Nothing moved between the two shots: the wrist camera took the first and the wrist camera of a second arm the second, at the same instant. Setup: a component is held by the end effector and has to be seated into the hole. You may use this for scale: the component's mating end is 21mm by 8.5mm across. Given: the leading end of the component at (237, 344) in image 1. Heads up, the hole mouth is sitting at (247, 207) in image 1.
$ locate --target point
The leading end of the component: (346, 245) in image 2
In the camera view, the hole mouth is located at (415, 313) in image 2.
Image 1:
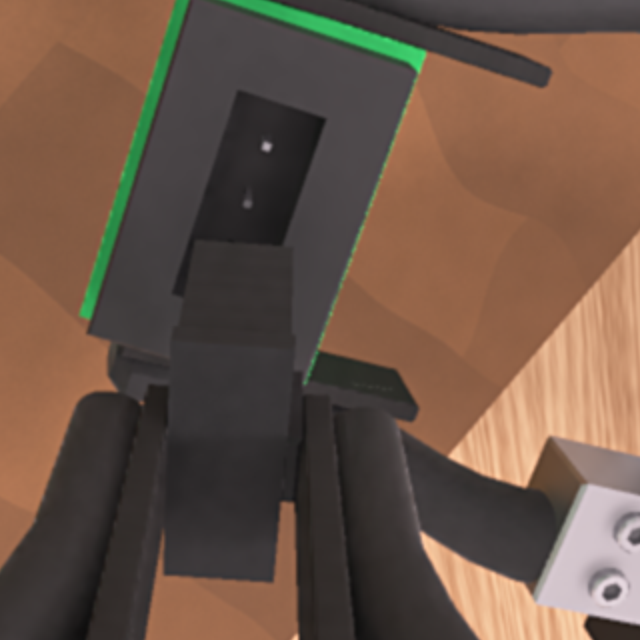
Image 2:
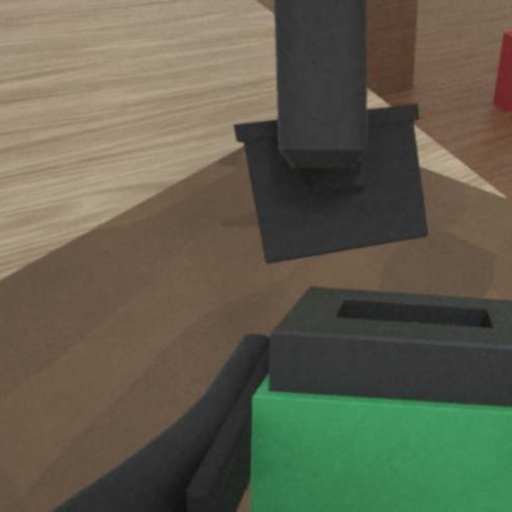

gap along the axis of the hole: 0.0096 m
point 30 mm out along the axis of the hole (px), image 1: (244, 319)
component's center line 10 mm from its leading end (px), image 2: (334, 171)
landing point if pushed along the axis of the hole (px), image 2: (342, 313)
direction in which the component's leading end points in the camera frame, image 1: [0.02, -0.43, 0.90]
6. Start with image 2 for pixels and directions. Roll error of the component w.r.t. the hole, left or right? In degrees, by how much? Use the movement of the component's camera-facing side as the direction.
14 degrees right
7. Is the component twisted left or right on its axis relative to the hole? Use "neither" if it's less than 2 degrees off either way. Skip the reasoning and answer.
right
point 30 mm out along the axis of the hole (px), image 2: (430, 97)
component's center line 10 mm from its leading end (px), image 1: (231, 411)
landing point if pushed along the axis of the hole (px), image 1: (239, 307)
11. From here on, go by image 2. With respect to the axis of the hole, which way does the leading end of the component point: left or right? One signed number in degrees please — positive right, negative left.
+11
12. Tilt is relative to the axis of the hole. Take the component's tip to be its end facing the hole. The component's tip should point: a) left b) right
a
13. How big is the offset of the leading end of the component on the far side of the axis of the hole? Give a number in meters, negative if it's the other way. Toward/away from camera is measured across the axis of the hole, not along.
-0.0017
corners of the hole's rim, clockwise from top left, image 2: (344, 299), (486, 309), (493, 328), (335, 317)
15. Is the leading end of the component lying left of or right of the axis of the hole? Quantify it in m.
0.0101 m left
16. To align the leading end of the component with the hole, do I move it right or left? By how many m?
0.0101 m right
